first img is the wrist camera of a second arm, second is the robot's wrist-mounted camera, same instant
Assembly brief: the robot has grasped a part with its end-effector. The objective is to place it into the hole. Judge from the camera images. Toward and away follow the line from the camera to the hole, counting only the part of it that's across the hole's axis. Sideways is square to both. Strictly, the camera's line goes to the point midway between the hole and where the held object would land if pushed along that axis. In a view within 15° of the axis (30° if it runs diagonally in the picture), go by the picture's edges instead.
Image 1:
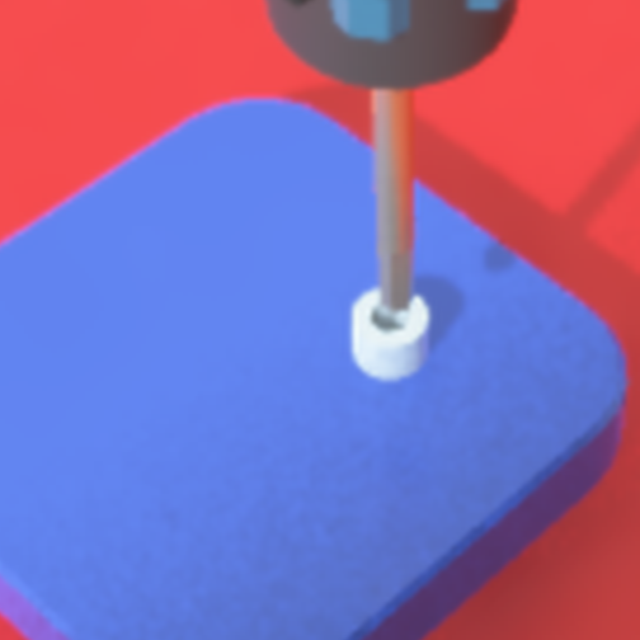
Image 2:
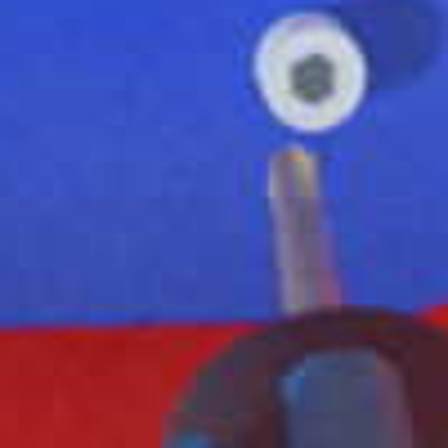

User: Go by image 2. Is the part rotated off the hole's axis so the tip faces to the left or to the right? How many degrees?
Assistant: 5.4 deg right
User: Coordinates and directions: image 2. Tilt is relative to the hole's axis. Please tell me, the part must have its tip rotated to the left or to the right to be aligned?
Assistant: To the left.
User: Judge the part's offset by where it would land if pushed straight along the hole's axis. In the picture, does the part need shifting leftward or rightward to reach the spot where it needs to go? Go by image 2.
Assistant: It needs shifting rightward.
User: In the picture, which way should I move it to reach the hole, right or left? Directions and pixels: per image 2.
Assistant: right
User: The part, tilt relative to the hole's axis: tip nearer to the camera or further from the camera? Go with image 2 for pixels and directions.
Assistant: Nearer
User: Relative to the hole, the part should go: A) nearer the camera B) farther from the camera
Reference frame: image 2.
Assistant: A
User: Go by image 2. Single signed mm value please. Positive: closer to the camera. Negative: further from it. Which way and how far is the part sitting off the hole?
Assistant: -2.3
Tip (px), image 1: (397, 299)
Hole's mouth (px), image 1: (389, 317)
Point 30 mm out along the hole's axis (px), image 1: (381, 101)
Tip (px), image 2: (291, 165)
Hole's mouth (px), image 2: (314, 79)
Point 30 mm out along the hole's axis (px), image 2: (382, 210)
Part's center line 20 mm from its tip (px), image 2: (310, 286)
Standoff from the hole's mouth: 8.3 mm
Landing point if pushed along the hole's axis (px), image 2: (277, 132)
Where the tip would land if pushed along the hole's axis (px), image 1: (398, 353)
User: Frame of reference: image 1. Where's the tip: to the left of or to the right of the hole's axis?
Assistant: Right
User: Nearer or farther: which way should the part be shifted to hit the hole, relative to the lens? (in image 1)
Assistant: Farther
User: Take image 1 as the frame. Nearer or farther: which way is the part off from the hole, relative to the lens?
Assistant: Nearer
